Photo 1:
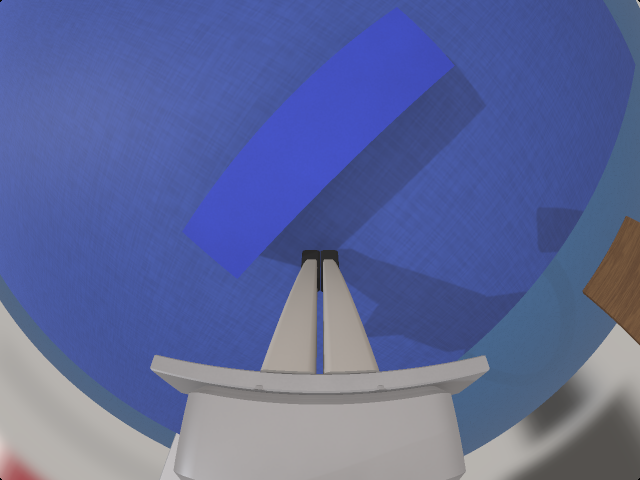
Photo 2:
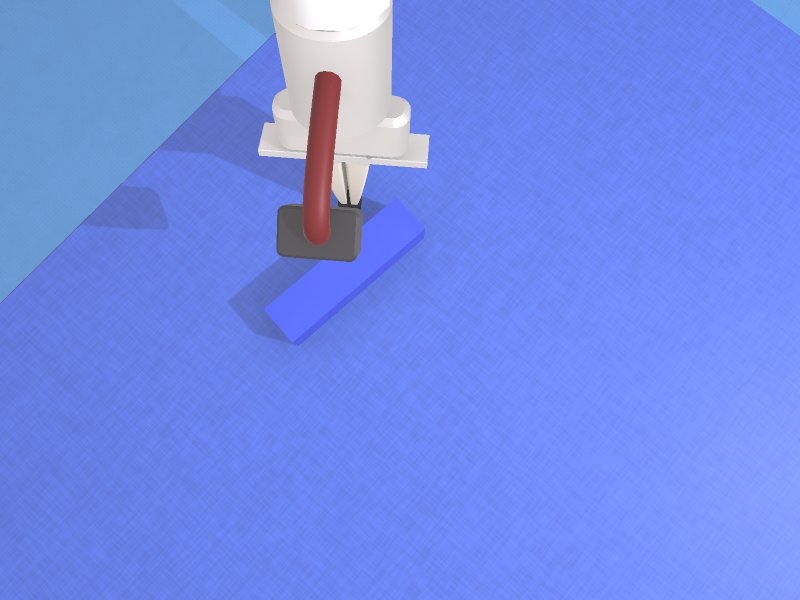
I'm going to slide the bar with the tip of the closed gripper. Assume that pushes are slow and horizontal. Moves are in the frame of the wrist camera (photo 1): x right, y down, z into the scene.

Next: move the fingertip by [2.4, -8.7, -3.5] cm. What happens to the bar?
It slides, and turns counterclockwise by about 20° (seen from above).

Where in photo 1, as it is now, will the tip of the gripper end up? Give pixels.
[375, 56]

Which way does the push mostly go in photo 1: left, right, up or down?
up

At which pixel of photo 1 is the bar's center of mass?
[311, 139]

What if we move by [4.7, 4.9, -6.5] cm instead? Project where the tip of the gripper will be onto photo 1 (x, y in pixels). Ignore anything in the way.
[467, 419]

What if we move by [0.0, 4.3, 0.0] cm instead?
[320, 341]

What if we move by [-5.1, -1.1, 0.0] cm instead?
[219, 234]
